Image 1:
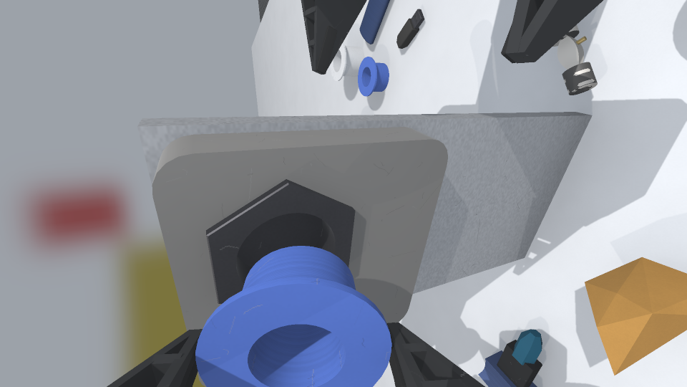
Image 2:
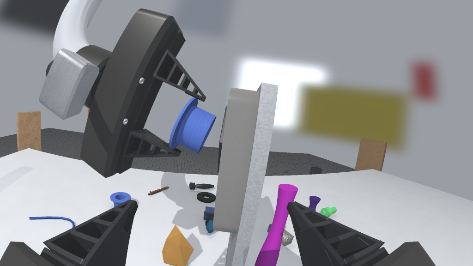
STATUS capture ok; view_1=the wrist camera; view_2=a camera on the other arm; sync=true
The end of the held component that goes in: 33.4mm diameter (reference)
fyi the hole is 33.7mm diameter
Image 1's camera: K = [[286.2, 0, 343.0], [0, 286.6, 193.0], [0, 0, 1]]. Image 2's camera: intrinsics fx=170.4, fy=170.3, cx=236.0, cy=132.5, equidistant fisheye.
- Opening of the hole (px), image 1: (289, 256)
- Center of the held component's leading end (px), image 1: (300, 291)
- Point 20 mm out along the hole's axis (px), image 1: (307, 300)
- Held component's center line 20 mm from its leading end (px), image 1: (298, 351)
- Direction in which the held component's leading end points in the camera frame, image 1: [-0.11, -0.40, 0.91]
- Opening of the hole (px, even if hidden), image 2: (223, 137)
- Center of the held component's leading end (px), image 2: (207, 134)
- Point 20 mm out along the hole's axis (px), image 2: (198, 134)
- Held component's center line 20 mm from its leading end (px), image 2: (185, 124)
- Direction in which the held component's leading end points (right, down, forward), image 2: [0.90, 0.44, 0.09]
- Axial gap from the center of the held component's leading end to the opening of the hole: 13 mm
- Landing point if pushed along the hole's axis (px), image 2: (223, 137)
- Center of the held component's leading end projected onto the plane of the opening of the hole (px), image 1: (289, 263)
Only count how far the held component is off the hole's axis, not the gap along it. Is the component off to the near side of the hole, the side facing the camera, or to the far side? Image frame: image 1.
far
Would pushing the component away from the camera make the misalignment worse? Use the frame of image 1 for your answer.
Yes
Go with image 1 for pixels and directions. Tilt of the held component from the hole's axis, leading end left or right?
Right
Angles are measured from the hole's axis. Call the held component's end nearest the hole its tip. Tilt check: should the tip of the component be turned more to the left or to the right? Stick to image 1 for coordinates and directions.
left
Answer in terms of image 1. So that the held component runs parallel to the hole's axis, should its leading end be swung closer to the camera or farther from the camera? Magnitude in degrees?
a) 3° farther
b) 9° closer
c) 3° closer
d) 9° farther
b
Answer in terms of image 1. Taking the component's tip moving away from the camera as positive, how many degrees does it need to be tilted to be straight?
-9°
